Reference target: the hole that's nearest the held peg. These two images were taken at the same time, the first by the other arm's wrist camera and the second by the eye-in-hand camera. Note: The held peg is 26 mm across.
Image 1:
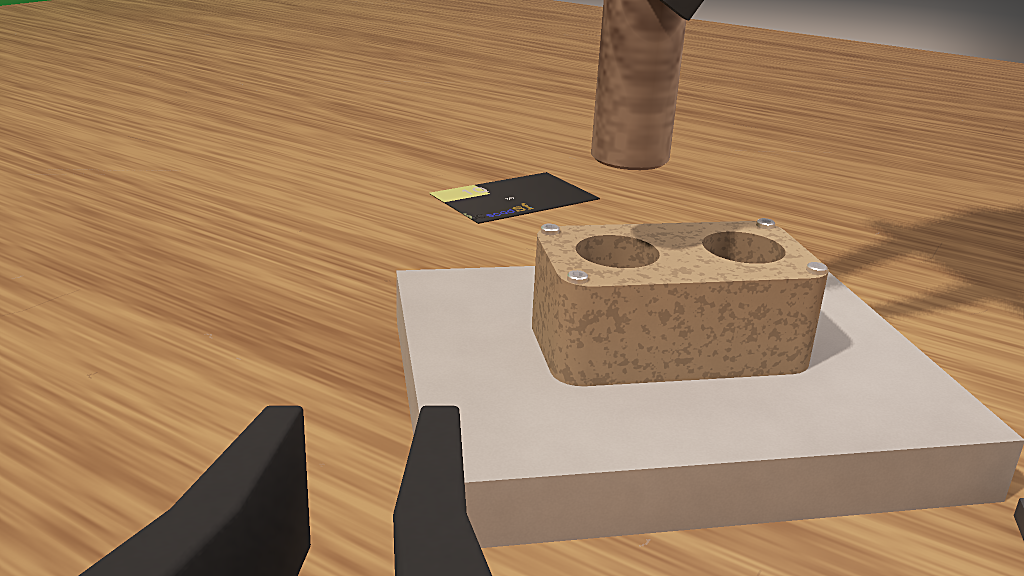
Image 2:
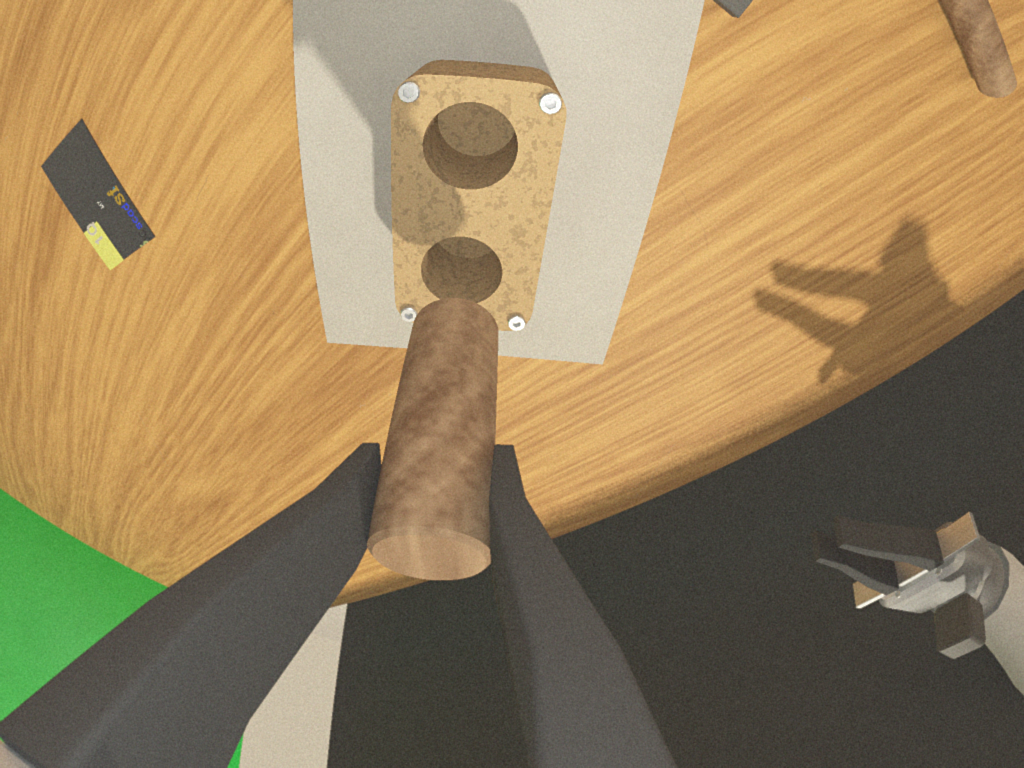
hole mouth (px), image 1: x=617, y=250
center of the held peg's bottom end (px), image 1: x=629, y=159
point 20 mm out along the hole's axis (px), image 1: x=622, y=196
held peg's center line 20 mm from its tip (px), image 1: x=635, y=99
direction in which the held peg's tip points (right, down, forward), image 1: [-0.04, 0.90, 0.43]
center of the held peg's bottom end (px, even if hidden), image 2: x=455, y=330
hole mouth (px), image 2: x=461, y=272
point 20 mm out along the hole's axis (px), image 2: x=456, y=305
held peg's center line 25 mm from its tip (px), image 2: x=447, y=390
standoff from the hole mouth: 33.6 mm
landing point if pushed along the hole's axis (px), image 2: x=464, y=271
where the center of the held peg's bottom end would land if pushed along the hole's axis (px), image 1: x=620, y=252
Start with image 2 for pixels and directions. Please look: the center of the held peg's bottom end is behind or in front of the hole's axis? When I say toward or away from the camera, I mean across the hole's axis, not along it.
in front
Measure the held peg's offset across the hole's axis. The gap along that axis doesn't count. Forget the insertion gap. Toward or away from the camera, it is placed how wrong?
Too much toward the camera
